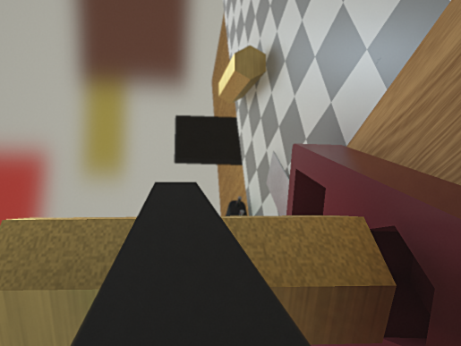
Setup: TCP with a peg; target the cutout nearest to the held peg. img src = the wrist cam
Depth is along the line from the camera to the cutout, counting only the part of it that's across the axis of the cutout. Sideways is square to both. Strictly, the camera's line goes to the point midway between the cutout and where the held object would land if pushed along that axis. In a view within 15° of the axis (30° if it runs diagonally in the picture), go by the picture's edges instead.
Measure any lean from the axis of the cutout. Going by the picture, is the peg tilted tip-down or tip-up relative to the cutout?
tip-up
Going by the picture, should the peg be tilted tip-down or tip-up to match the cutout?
tip-down
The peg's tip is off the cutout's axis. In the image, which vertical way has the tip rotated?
Up
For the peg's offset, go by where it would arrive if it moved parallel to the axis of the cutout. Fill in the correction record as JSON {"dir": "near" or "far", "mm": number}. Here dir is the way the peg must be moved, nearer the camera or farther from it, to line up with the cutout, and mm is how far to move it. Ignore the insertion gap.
{"dir": "far", "mm": 4.3}
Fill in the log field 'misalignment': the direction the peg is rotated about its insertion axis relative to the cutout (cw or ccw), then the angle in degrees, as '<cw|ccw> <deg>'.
cw 8
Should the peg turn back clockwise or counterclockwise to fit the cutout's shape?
counterclockwise
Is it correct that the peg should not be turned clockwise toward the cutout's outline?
Yes
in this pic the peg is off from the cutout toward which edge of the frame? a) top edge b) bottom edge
a
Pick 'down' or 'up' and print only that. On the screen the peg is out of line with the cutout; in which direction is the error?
up
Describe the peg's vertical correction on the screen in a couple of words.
Move it down
